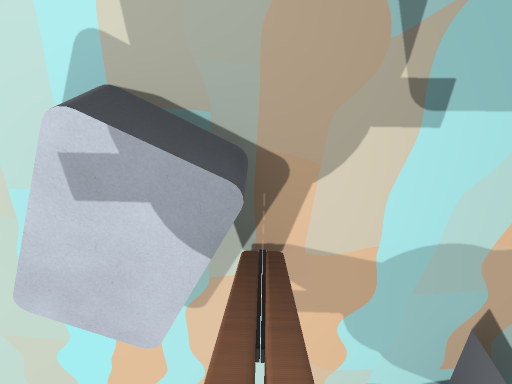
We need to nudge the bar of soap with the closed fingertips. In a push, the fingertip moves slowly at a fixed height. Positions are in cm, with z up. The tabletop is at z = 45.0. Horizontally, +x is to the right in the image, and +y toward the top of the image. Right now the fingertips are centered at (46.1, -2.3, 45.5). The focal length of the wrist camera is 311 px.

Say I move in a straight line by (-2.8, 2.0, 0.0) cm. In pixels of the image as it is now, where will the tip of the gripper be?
(186, 214)

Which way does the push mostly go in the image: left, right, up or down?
left

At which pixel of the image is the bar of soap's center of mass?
(129, 232)

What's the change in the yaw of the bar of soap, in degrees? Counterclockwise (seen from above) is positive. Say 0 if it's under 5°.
17

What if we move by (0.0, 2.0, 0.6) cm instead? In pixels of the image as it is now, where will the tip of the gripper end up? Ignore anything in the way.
(262, 225)

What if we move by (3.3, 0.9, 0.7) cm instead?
(356, 252)
